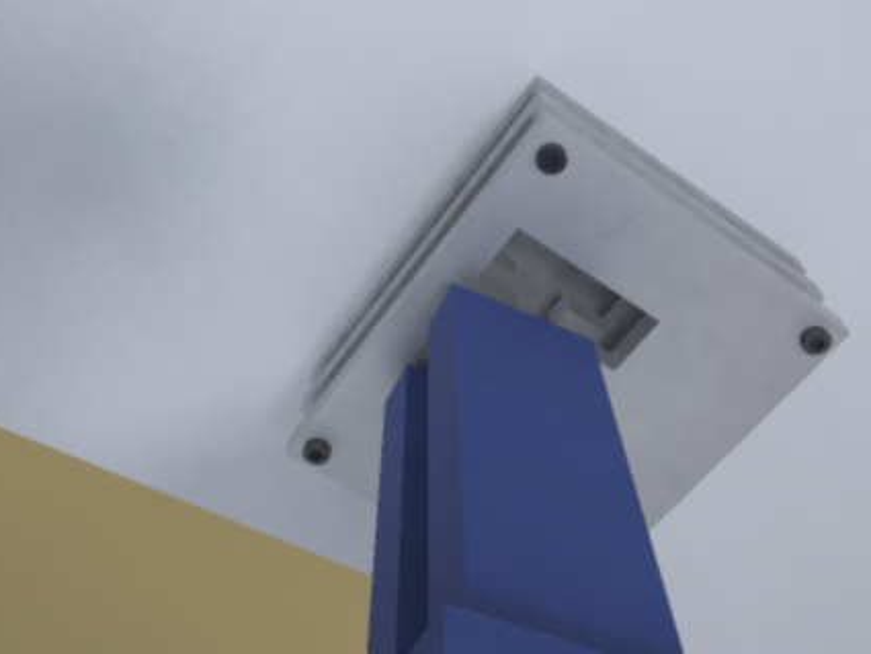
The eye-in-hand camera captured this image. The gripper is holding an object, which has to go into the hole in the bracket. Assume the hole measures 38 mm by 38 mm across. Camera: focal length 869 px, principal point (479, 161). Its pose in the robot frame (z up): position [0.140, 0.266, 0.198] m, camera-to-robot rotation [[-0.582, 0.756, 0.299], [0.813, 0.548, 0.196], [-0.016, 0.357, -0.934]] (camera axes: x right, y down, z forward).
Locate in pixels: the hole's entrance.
(536, 338)

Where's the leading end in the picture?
(487, 367)

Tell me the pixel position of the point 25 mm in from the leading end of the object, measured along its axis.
(495, 447)

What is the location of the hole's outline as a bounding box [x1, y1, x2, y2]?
[426, 229, 647, 436]

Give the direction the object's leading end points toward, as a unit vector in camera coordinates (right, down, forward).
[-0.05, -0.40, 0.92]

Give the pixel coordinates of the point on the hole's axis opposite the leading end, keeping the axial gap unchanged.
(536, 342)

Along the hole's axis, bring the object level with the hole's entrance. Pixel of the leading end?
(487, 363)

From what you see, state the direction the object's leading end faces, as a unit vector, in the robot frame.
[0.00, -0.08, -1.00]

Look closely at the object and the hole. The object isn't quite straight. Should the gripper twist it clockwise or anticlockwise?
clockwise

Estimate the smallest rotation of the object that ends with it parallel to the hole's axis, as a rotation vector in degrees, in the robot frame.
[5, 0, 0]

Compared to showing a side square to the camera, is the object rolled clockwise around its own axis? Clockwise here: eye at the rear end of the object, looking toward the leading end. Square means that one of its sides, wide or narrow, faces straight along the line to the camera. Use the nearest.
yes

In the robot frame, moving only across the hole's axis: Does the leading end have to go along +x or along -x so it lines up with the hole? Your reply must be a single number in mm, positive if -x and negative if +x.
11.6

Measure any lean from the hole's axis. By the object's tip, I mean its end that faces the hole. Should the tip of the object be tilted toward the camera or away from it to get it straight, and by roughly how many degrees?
Away from the camera, 3°

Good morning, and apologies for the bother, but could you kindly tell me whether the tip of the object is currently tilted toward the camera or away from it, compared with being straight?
Toward

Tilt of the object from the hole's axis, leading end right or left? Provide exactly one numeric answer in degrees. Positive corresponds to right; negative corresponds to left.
-4

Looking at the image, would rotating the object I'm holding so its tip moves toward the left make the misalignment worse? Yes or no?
Yes

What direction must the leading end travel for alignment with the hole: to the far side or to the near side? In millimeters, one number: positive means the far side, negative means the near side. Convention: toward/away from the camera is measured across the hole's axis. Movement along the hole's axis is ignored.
-6.2

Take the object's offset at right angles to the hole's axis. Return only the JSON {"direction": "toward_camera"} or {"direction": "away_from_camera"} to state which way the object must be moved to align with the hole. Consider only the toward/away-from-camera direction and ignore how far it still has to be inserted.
{"direction": "toward_camera"}

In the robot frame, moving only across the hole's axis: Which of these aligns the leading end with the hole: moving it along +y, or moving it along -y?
+y

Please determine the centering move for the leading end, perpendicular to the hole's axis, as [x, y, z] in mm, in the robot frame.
[-11.6, 4.8, 0.0]
